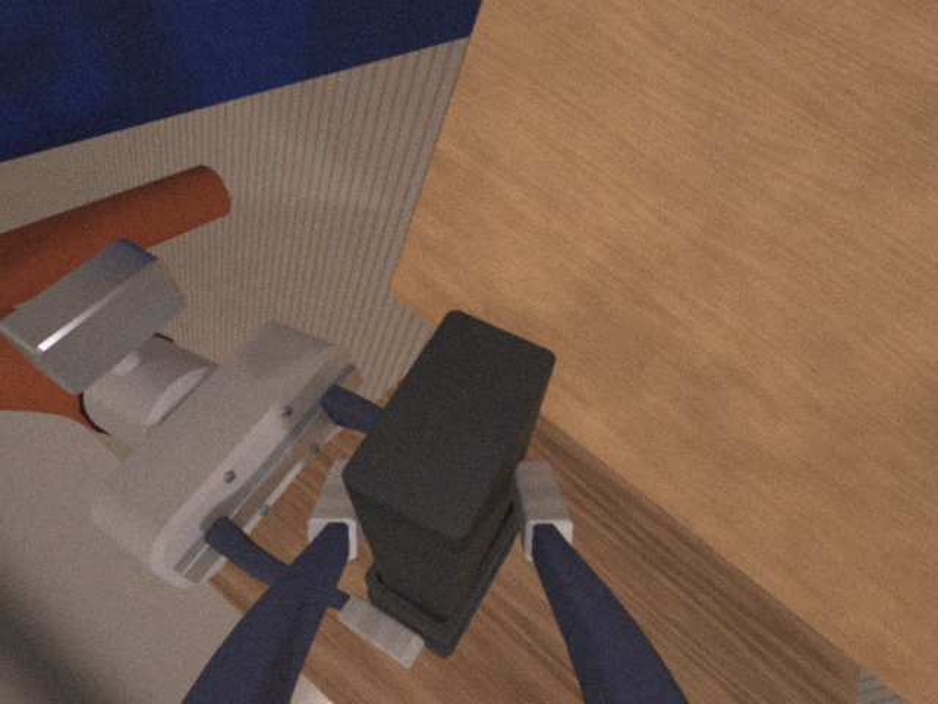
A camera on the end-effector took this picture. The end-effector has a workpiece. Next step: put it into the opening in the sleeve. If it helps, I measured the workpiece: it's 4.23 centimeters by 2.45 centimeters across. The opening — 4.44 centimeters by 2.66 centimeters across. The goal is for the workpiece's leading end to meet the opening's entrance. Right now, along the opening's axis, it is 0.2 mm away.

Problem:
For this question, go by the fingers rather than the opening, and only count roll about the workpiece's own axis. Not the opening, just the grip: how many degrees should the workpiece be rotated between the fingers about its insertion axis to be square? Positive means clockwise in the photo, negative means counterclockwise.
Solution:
-27°

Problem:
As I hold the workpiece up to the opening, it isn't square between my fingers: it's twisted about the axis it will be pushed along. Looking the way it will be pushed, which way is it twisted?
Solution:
Clockwise

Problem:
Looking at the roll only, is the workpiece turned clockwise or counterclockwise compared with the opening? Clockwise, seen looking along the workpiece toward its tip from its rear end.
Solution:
Counterclockwise

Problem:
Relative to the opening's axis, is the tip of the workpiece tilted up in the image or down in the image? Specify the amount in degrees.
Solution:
0 degrees
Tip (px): (449, 538)
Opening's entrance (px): (448, 537)
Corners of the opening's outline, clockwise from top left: (450, 460), (519, 501), (445, 628), (371, 577)
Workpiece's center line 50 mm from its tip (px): (452, 483)
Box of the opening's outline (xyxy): [371, 460, 519, 628]
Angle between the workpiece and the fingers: 47 degrees
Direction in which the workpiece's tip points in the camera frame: [-0.04, 0.53, 0.85]
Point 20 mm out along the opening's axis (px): (449, 519)
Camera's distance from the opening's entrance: 19.4 cm
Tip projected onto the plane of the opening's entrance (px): (449, 538)
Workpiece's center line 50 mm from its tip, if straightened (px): (452, 484)
